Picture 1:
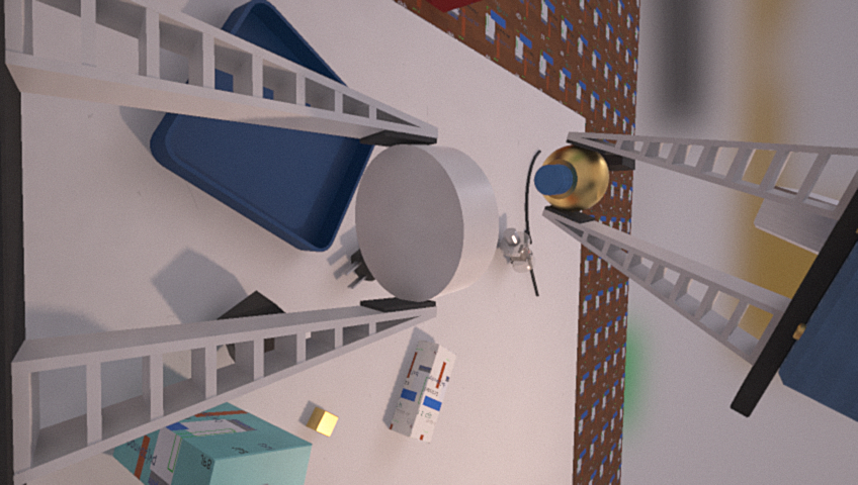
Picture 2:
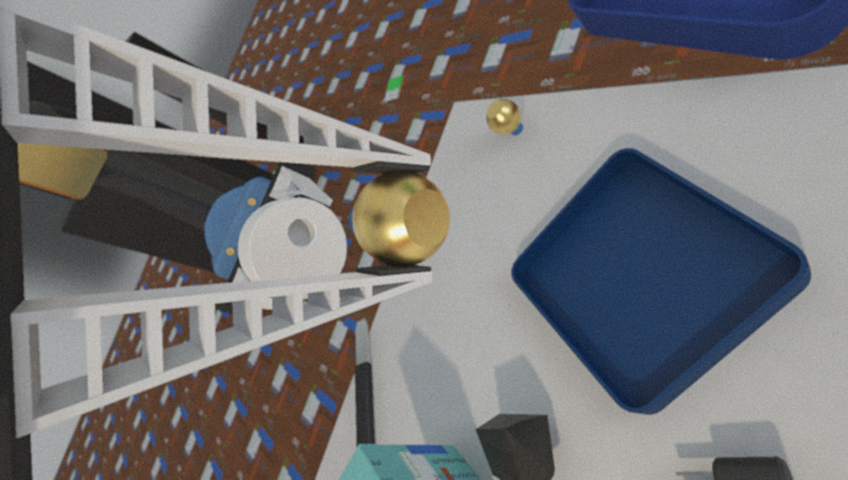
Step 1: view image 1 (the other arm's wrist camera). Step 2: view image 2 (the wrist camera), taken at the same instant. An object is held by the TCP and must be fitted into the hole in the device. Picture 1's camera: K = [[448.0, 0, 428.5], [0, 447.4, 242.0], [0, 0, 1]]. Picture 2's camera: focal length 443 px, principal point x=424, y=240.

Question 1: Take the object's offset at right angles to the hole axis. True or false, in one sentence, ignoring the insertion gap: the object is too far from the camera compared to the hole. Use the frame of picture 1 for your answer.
False, it is not too far from the camera.
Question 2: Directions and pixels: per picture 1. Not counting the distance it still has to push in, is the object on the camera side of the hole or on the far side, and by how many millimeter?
On the camera side, 2.8 mm.
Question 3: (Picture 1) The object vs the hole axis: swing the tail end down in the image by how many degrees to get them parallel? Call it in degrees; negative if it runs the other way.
0
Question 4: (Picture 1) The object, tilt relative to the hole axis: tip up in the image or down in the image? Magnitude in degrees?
0°
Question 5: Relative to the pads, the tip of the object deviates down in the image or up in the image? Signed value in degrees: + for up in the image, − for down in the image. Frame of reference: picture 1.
0
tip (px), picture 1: x=546, y=180
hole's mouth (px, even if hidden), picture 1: x=444, y=197
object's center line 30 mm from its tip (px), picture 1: x=581, y=178
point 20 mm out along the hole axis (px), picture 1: x=483, y=193
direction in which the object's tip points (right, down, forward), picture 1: [-0.69, 0.13, -0.71]
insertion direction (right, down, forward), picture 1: [-0.69, 0.13, -0.71]
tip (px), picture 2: x=364, y=220
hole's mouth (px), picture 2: x=302, y=232
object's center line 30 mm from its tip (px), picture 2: x=416, y=218
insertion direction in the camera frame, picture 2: [-0.61, -0.01, 0.80]
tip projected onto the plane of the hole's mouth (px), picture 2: x=299, y=223
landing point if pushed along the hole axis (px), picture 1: x=450, y=186
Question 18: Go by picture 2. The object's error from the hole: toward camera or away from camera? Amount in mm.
Toward camera, 1.4 mm.
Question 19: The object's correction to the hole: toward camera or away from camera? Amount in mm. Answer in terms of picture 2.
Away from camera, 1.4 mm.
